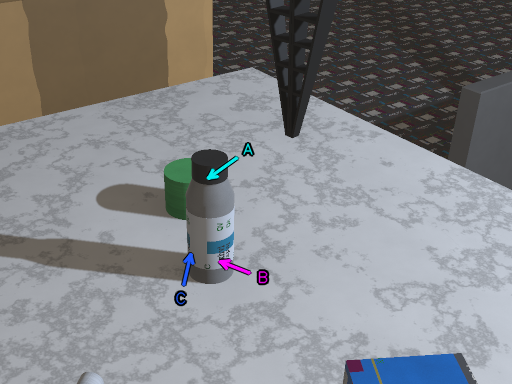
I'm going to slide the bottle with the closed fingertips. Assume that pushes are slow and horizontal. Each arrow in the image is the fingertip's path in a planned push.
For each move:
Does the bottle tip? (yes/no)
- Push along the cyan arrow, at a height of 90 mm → yes
